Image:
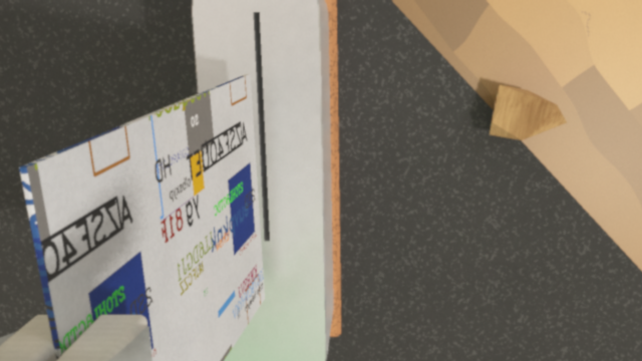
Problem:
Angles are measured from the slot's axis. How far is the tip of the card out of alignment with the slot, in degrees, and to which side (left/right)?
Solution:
8 degrees, right

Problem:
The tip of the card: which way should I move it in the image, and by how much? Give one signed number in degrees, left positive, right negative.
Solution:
8°

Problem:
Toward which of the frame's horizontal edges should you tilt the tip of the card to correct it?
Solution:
Toward the bottom edge

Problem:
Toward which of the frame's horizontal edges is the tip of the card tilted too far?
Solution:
Toward the top edge

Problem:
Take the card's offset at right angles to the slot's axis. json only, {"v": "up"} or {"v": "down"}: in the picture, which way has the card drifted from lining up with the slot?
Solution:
{"v": "down"}

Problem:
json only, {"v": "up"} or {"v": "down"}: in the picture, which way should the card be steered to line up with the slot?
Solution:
{"v": "up"}

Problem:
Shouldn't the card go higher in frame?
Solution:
Yes
